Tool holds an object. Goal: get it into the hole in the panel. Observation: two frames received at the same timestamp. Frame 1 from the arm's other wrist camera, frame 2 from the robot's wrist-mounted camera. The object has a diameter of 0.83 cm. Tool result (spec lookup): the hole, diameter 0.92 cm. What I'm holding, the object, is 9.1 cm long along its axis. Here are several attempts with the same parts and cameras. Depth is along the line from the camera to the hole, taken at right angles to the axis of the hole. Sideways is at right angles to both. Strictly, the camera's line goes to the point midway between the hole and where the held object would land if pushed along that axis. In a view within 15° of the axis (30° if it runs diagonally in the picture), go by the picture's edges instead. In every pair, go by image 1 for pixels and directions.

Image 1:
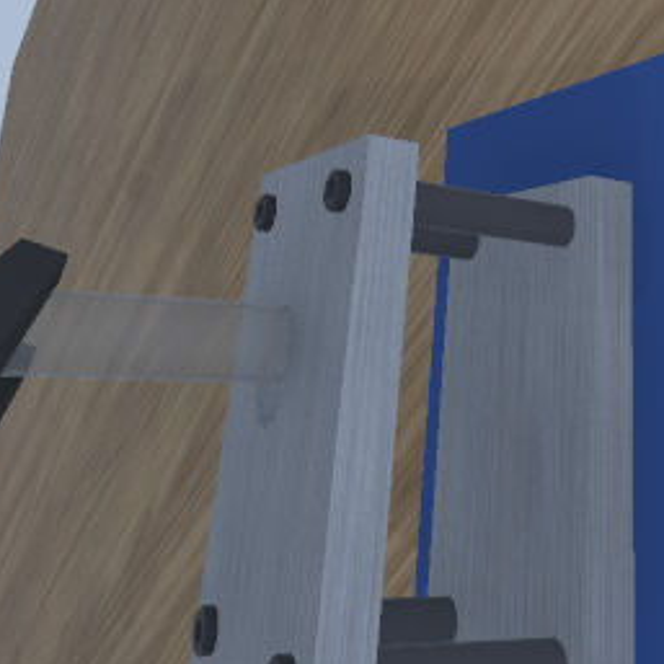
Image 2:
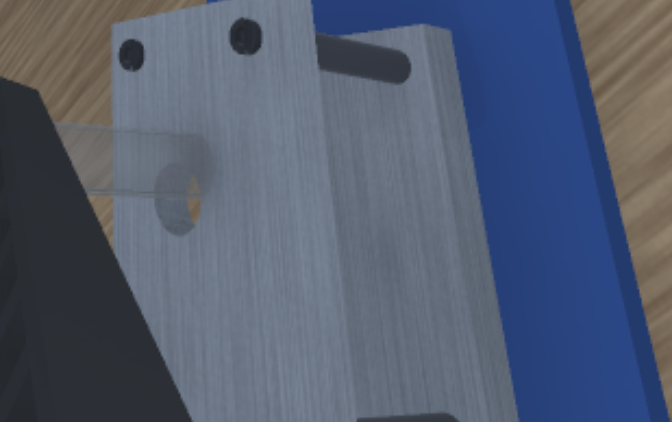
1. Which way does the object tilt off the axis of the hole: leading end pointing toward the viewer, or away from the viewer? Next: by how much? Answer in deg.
7° toward
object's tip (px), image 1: (281, 343)

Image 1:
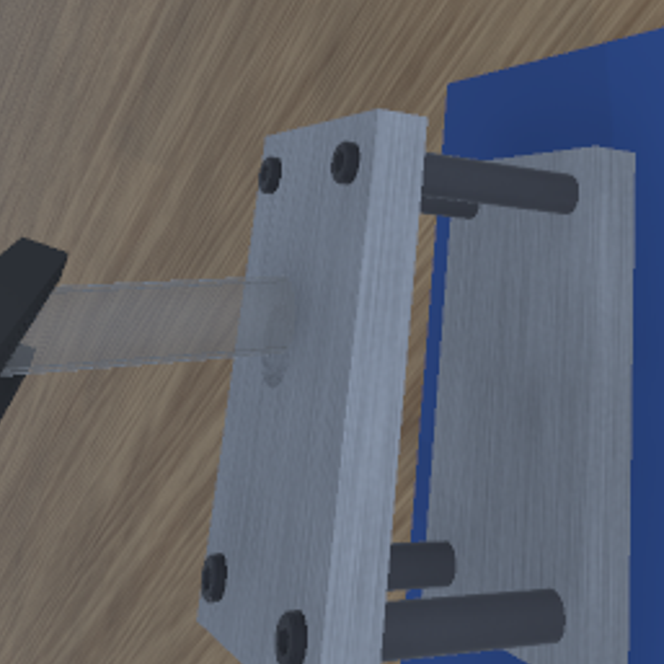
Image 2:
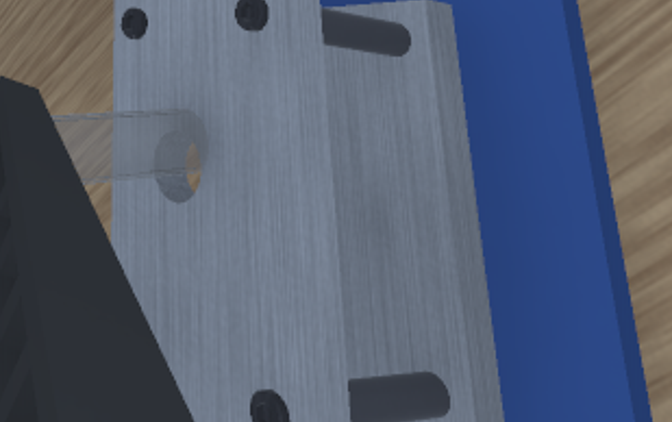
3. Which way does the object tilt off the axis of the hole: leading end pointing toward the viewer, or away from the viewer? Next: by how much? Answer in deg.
5° toward
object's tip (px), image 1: (284, 314)

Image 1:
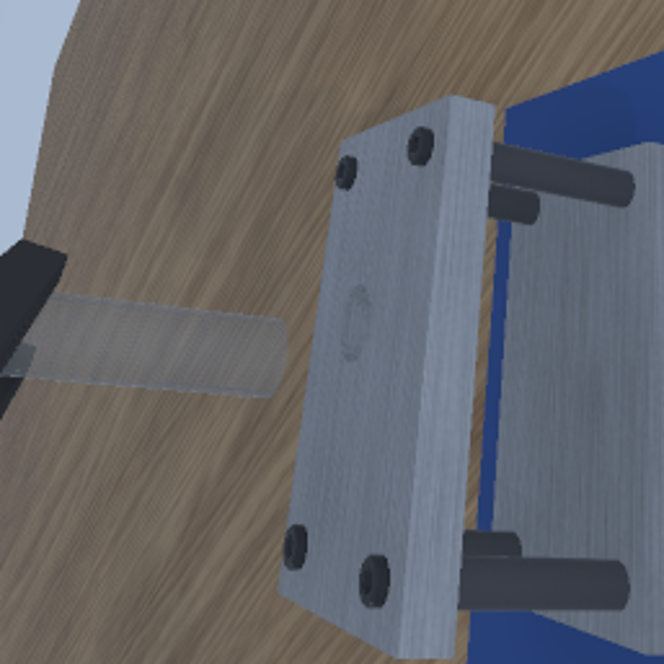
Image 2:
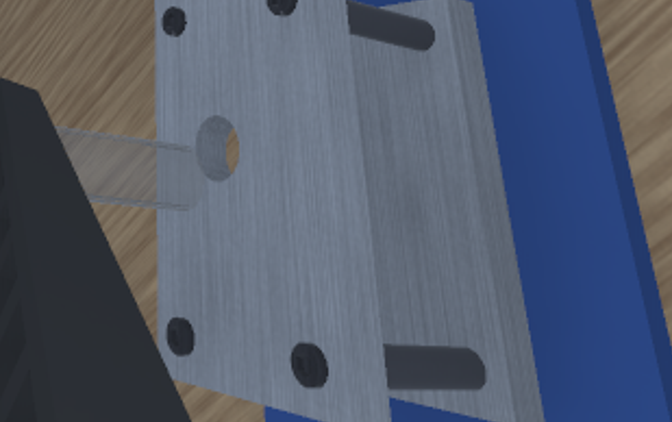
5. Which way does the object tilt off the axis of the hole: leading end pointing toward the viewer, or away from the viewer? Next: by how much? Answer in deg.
0°
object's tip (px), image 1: (274, 358)

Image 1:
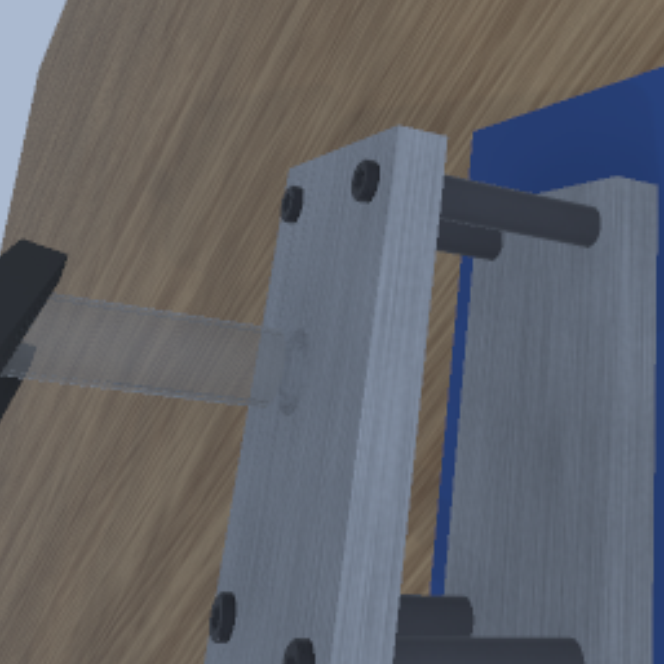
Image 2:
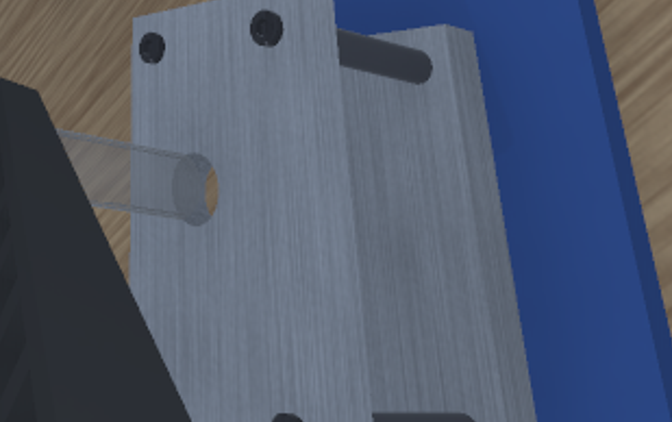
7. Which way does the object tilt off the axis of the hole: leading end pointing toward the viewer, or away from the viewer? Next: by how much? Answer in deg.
1° away
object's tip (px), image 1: (270, 367)
